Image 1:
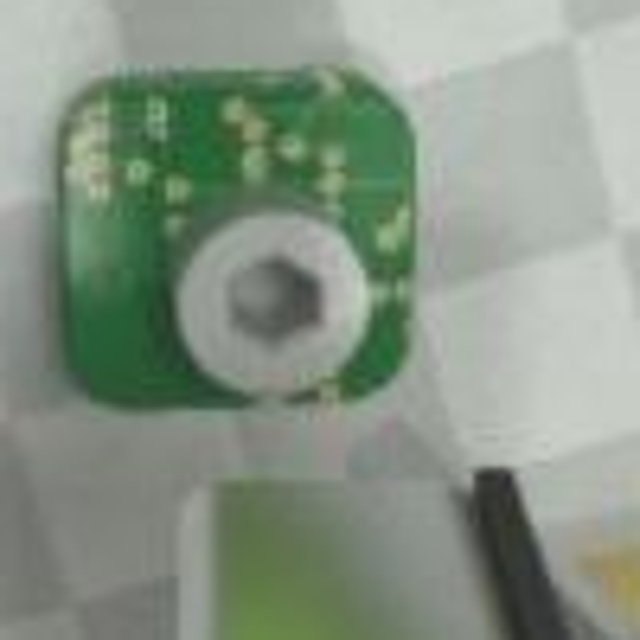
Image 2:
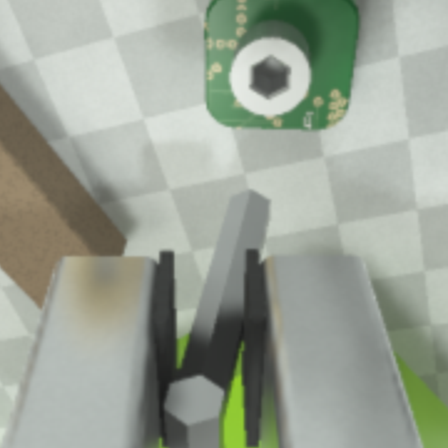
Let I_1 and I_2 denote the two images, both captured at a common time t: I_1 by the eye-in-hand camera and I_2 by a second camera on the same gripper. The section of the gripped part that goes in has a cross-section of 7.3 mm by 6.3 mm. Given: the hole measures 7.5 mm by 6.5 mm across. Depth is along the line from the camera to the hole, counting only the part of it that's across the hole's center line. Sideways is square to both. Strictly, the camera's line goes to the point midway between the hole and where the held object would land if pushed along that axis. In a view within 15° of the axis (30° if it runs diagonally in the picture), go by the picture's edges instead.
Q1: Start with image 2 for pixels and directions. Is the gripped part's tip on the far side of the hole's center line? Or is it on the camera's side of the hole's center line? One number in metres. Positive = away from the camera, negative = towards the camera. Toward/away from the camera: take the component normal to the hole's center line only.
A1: 0.0040

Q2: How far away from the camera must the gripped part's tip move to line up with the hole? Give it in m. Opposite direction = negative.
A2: -0.0040

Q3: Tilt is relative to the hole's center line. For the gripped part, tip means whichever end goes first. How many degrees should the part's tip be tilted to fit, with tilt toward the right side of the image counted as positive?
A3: -6°

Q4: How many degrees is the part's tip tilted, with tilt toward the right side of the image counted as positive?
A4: 6°

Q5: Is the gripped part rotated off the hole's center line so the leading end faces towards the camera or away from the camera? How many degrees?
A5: Towards, 4°

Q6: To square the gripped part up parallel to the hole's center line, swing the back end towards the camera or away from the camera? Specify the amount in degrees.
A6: Towards, 4°

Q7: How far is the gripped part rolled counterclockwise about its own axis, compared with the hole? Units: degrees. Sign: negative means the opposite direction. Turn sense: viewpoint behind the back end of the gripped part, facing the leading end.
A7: 0

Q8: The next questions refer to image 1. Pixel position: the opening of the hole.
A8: (274,305)

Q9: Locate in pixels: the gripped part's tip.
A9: (396,471)

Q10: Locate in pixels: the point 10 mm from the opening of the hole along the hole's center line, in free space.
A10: (293,349)

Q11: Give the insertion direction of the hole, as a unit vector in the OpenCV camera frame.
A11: [-0.10, -0.21, 0.97]

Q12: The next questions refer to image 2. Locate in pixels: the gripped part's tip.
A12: (250,206)

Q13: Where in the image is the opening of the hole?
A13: (269,78)

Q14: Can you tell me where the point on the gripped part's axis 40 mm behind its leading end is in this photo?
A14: (199,404)

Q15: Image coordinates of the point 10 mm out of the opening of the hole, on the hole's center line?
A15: (268,100)

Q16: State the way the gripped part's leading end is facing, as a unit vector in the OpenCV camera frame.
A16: [0.20, -0.70, 0.68]

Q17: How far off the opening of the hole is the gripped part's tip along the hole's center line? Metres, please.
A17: 0.0403 m

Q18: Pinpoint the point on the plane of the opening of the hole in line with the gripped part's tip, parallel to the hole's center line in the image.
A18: (260,97)

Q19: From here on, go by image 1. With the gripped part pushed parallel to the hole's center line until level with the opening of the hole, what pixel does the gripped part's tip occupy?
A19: (294,258)

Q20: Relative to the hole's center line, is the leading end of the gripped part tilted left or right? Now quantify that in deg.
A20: Hard to tell from this view: probably between 34° left and 4° right. I'd look again from closer, or from another side.
